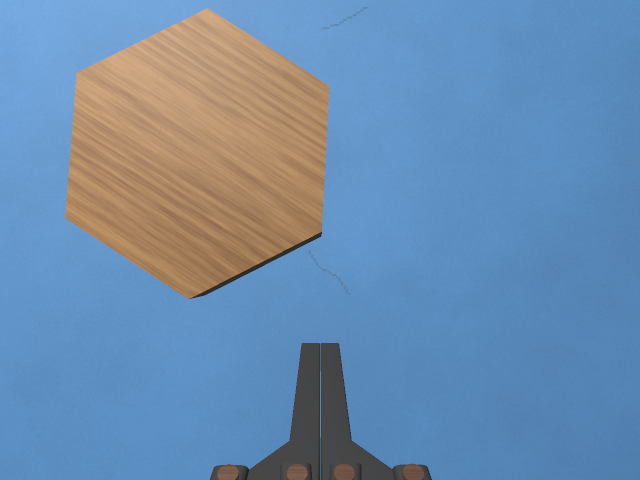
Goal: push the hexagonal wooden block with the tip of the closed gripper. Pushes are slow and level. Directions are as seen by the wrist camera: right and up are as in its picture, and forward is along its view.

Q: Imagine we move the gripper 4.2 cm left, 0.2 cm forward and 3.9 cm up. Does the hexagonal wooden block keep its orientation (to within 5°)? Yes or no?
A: No

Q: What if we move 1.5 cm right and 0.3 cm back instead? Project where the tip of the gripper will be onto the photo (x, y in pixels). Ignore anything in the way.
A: [371, 366]

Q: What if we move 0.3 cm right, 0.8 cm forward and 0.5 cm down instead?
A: [328, 372]

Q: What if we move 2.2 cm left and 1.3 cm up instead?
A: [246, 320]

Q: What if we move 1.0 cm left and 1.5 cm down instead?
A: [286, 413]

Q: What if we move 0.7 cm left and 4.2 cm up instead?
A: [296, 224]
